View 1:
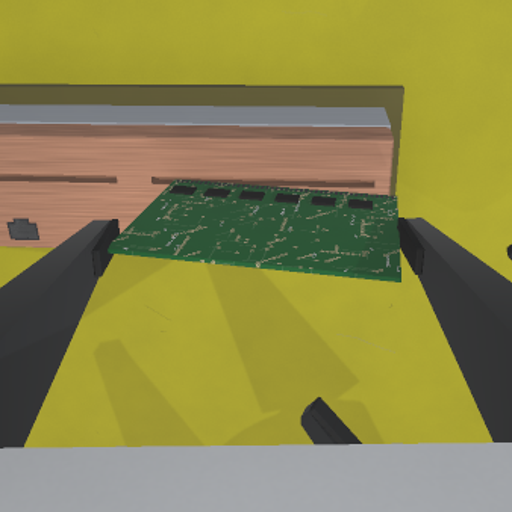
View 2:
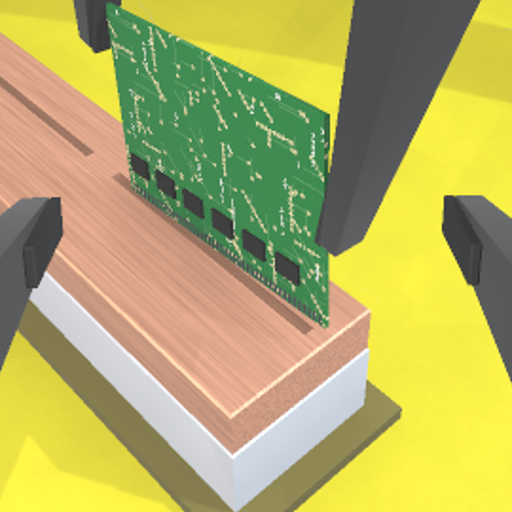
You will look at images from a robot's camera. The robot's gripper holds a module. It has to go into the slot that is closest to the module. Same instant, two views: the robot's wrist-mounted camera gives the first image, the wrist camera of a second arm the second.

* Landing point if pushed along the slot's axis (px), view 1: [283, 184]
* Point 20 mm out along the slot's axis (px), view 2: [200, 198]
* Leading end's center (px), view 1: [282, 188]
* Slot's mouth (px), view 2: [203, 245]
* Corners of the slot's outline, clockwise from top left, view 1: [152, 176], [373, 180], [373, 188], [153, 183]
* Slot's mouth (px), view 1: [261, 182]
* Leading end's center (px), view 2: [220, 251]
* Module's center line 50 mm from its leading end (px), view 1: [258, 241]
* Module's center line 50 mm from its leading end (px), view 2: [208, 108]
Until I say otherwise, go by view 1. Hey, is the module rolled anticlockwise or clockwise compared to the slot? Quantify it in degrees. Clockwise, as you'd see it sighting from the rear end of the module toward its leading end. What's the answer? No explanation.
Clockwise, 1 deg
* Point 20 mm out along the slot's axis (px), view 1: [256, 202]
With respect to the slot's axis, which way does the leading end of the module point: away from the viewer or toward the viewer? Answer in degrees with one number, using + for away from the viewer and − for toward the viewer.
+2
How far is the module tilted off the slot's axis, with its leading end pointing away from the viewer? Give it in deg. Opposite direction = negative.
+2
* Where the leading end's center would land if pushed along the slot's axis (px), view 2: [220, 262]
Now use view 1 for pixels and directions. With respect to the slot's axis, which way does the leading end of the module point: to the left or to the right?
Right
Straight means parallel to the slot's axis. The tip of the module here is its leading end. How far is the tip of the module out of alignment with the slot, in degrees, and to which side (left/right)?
6 degrees, right
